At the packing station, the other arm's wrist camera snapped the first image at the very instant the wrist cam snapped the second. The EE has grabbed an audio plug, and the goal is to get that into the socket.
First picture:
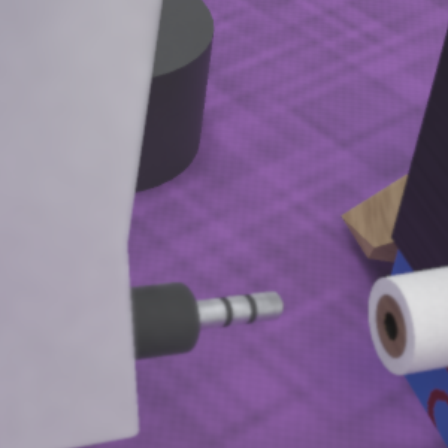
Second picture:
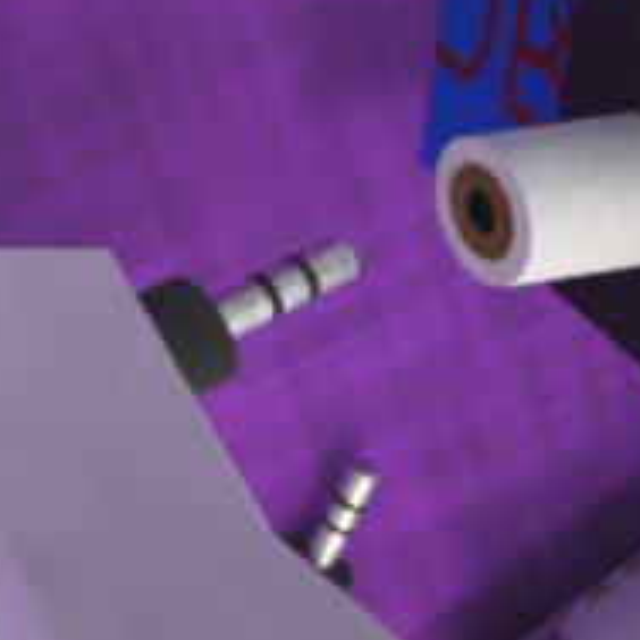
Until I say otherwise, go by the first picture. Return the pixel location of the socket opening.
[391, 326]

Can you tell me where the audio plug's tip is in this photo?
[276, 305]

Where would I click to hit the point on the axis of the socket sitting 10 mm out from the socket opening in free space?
[316, 339]

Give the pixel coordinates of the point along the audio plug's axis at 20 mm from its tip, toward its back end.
[136, 323]

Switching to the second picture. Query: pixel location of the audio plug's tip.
[346, 253]

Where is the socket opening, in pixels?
[481, 211]

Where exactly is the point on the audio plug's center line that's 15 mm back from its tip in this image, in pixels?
[190, 333]

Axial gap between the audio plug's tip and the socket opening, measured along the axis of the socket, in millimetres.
15.3 mm

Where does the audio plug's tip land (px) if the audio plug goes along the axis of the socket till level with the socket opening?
[526, 225]

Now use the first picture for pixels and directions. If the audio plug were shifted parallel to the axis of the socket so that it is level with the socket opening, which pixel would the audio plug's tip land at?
[392, 285]

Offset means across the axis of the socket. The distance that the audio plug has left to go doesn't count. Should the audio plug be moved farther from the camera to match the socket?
Yes

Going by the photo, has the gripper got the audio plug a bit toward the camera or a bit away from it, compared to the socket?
A bit toward the camera, 2.5 mm.

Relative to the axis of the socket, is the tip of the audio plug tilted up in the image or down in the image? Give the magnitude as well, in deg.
down, 2°

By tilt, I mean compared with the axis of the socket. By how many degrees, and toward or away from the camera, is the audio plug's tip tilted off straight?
16 degrees, away from the camera.

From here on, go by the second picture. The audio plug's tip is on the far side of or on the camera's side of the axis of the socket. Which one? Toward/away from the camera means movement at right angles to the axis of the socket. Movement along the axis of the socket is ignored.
camera's side

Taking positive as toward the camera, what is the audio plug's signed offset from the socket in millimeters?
+5.3 mm

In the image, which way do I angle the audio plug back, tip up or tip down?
Tip down

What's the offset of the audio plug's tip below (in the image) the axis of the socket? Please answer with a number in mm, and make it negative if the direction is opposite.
1.6
